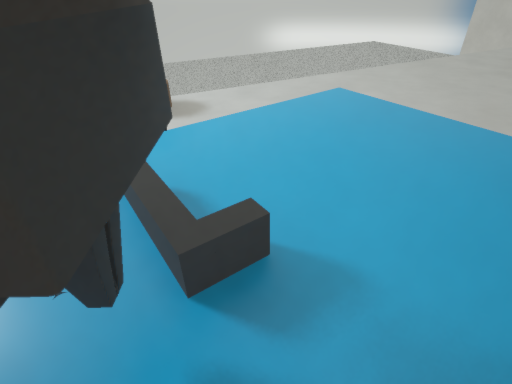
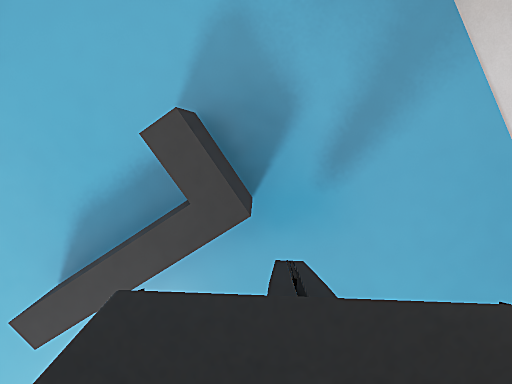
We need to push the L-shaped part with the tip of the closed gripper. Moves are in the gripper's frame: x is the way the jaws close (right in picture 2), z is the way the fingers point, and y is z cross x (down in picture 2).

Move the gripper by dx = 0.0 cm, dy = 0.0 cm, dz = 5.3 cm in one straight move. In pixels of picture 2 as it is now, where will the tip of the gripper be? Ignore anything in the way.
(279, 228)

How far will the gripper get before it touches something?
About 2.8 cm

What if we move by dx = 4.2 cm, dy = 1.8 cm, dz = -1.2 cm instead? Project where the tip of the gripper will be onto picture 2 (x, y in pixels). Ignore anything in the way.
(384, 323)
